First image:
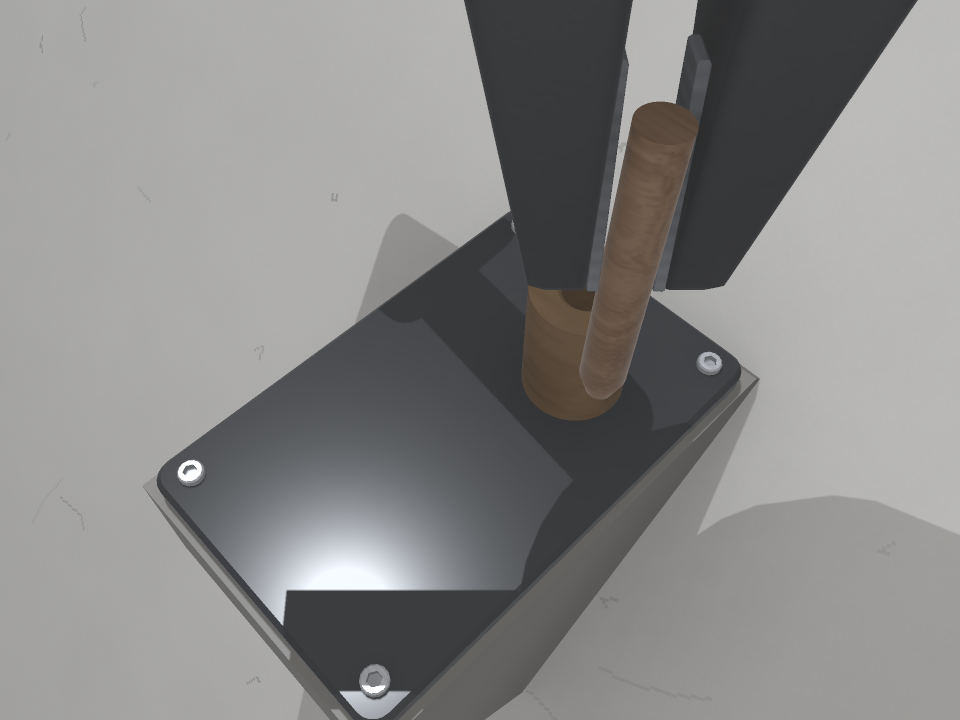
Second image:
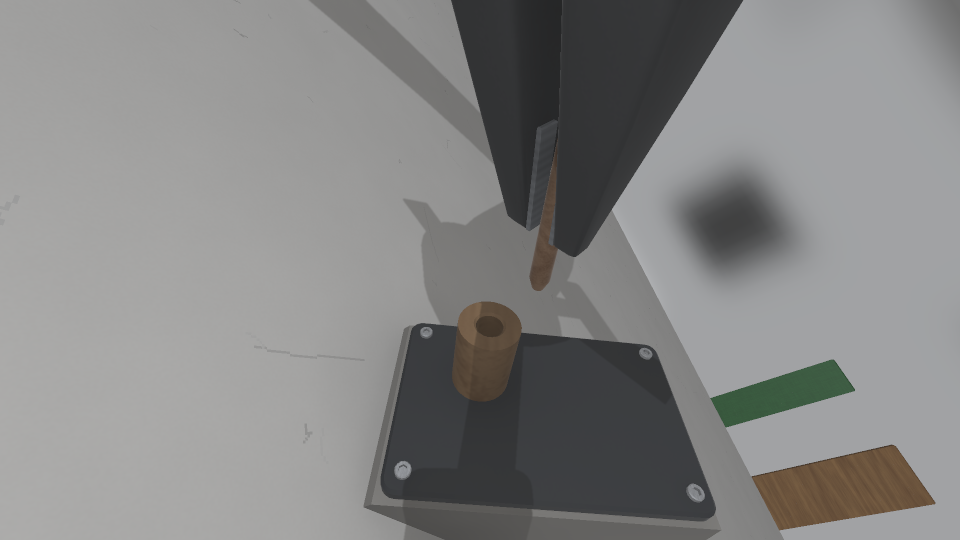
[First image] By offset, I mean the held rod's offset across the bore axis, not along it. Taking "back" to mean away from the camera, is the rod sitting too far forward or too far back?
too far forward
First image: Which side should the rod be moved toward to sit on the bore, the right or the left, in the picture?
left
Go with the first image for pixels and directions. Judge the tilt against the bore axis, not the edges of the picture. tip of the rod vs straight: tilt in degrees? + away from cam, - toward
-1.9°
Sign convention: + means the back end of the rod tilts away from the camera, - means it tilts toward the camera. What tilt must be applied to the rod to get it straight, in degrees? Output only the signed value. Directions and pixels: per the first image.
-1.9
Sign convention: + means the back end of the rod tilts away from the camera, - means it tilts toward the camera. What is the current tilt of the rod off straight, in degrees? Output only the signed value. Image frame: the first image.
+1.9
